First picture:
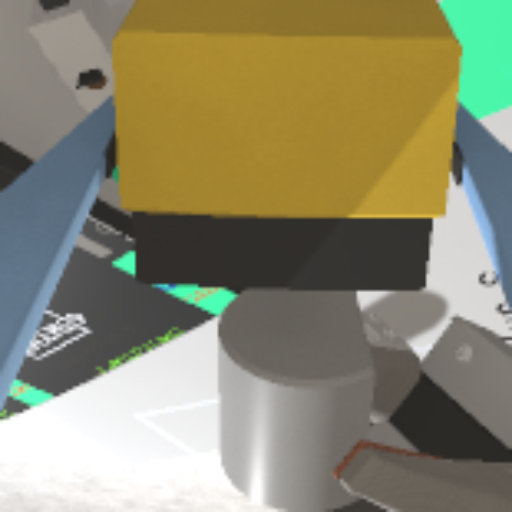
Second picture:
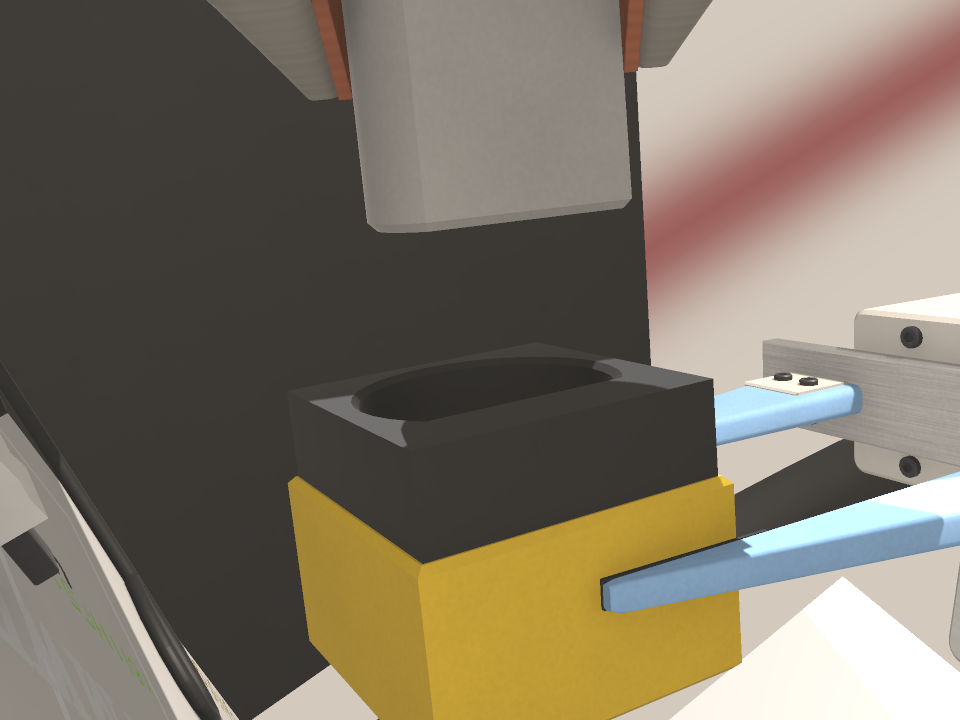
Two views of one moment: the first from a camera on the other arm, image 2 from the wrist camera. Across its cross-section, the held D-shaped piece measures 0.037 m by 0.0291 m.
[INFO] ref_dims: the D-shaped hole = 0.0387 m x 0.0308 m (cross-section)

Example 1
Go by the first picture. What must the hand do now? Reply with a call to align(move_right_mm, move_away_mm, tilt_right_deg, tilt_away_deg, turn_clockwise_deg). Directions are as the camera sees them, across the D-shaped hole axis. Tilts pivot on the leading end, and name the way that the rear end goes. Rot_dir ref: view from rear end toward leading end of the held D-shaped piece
align(-6.3, 1.2, 0, 0, -5)
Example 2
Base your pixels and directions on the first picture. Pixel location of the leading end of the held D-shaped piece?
[311, 323]
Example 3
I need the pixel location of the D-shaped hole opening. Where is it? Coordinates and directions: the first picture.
[282, 215]
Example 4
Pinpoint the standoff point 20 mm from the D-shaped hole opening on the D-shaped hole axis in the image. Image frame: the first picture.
[280, 299]
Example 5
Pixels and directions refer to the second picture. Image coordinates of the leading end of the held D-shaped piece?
[499, 218]
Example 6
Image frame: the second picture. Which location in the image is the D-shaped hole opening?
[486, 385]
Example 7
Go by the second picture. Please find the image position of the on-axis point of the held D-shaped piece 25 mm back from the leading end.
[483, 33]
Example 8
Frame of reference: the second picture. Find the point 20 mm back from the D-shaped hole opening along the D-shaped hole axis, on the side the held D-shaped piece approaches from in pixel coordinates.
[473, 252]
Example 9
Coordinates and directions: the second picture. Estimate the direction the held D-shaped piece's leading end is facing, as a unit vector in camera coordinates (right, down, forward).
[0.09, 0.98, 0.19]
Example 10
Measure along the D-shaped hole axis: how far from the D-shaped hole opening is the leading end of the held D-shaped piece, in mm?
24.8 mm
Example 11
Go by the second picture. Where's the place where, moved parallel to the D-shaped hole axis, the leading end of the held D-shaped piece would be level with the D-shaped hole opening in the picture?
[515, 389]
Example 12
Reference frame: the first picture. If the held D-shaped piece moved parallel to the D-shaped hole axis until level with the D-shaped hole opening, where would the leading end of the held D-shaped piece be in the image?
[316, 220]
